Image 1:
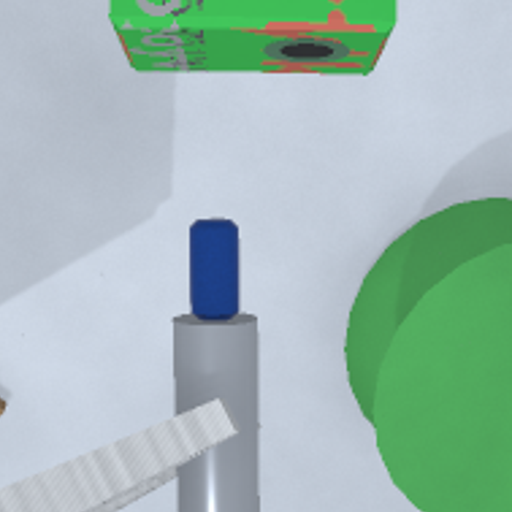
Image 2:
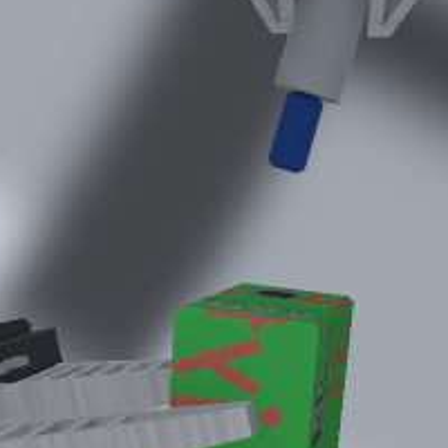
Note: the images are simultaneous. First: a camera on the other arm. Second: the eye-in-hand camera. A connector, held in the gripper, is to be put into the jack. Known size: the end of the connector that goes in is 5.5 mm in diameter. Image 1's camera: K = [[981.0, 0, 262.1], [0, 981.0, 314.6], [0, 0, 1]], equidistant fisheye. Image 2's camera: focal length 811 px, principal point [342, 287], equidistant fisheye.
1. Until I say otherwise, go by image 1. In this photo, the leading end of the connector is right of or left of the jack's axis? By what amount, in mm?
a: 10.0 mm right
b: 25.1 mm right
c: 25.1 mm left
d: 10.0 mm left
d
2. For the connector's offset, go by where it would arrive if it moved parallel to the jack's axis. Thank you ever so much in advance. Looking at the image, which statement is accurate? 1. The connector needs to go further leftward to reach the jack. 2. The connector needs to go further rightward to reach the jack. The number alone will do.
2
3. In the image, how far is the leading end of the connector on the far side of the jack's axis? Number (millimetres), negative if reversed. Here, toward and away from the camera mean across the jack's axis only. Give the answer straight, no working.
+1.5
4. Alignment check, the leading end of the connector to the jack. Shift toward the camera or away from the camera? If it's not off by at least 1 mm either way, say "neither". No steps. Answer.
Toward
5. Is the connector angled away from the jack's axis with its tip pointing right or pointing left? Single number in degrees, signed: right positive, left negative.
-1
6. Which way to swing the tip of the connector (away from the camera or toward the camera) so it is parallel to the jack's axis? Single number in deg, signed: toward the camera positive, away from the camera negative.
-10
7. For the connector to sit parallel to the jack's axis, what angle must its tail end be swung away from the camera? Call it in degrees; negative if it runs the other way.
-10
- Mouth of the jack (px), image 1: [306, 50]
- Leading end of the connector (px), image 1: [213, 219]
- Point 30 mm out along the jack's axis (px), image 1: [303, 321]
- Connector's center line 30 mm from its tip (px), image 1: [218, 480]
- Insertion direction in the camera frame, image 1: [0.02, -1.00, 0.02]
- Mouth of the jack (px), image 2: [277, 294]
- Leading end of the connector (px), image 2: [284, 169]
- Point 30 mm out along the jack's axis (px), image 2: [296, 98]
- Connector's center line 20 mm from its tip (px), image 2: [324, 33]
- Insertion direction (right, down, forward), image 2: [-0.10, 0.99, 0.13]
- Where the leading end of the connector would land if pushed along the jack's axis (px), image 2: [271, 304]
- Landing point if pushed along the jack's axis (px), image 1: [217, 53]
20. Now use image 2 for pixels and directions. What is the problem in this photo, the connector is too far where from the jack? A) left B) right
A
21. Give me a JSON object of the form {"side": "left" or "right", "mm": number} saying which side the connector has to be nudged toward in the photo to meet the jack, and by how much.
{"side": "right", "mm": 0.7}
